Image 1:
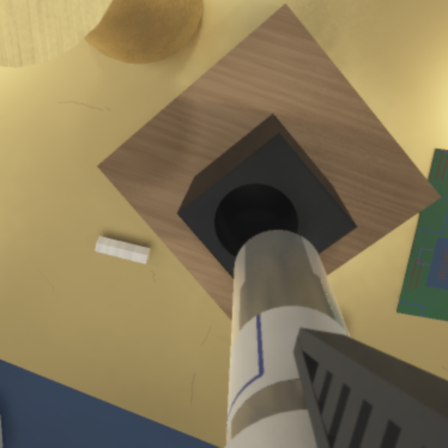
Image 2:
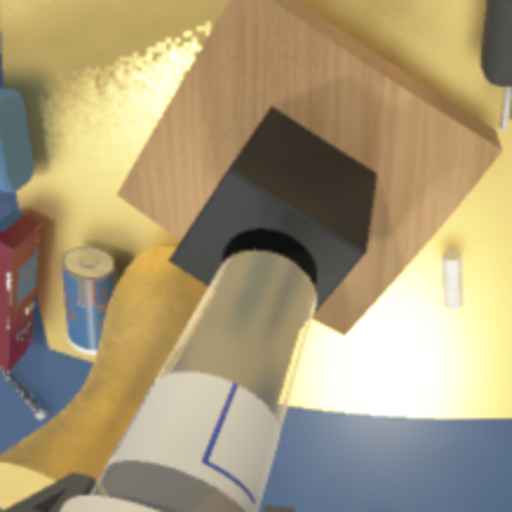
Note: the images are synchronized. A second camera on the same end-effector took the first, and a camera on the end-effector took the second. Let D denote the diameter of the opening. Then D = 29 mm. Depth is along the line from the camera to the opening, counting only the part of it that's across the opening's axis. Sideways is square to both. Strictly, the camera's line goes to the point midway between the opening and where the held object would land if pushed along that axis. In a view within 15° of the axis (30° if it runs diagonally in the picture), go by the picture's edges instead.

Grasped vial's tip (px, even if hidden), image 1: (277, 269)
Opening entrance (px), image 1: (255, 223)
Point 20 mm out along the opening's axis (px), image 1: (256, 245)
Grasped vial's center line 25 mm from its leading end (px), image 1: (284, 310)
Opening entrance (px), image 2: (269, 269)
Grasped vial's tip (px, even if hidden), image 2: (266, 290)
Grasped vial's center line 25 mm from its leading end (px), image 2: (241, 350)
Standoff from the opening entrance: 22 mm
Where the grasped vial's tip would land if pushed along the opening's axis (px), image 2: (282, 247)
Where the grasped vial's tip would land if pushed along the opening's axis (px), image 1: (274, 243)

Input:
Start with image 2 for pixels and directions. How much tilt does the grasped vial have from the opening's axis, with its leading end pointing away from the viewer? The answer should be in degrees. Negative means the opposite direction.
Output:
0.5

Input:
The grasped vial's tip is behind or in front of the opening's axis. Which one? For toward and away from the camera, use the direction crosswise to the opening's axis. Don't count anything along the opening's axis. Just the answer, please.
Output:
In front

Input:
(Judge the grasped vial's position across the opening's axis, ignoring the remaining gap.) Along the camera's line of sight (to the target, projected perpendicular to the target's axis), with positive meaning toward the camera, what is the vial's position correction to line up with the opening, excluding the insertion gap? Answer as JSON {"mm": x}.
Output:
{"mm": -9}

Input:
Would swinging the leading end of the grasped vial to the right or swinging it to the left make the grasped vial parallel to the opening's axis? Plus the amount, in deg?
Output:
1.2° left
